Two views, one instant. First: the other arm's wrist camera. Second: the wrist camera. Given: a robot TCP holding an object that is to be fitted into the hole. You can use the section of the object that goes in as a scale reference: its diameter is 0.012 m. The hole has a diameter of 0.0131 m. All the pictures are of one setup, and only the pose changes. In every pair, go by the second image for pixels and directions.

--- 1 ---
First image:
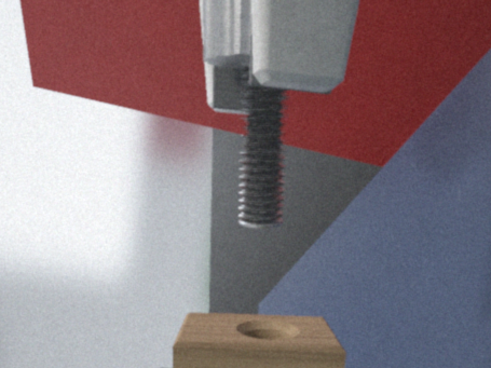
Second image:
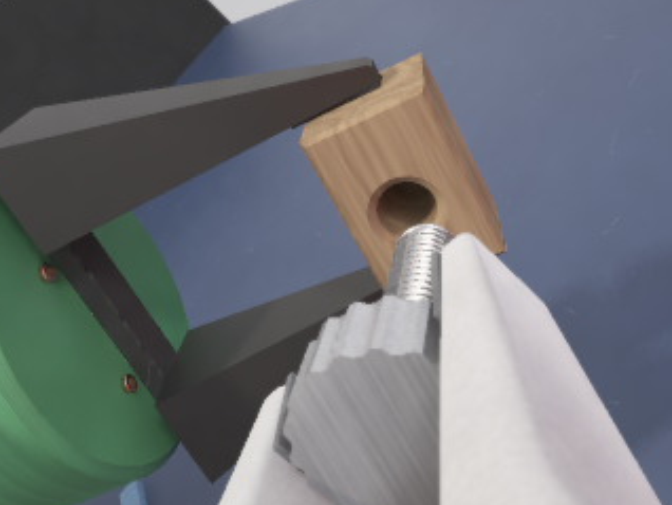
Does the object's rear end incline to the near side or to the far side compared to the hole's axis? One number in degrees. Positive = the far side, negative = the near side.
2
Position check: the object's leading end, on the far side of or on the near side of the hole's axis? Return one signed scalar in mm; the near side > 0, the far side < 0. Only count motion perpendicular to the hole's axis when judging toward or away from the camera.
5.0
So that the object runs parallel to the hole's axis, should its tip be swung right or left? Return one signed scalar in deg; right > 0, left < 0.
-7
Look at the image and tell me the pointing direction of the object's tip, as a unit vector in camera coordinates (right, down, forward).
[0.12, -0.40, 0.91]
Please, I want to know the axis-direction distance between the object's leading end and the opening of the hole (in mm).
27.2 mm

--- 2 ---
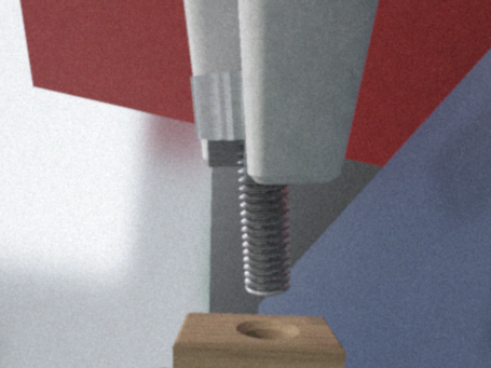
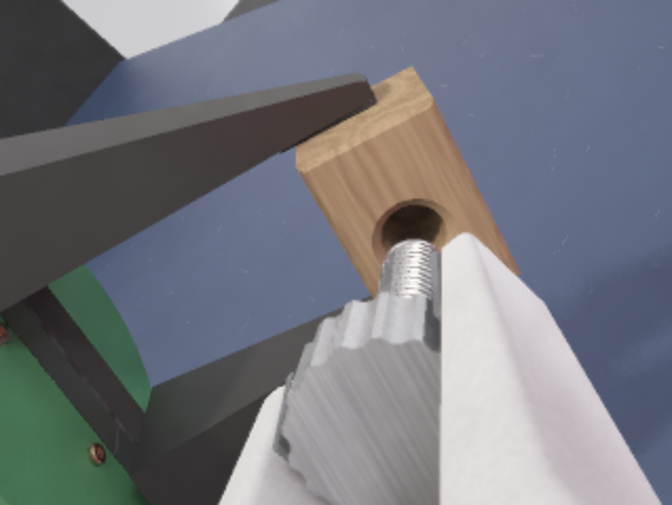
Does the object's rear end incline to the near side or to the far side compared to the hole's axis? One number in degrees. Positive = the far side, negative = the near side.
-4
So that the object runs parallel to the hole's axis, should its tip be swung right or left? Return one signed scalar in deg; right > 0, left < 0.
-11
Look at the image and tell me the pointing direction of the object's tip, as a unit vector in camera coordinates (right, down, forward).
[0.07, -0.32, 0.94]
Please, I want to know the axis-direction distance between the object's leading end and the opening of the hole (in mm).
11.8 mm
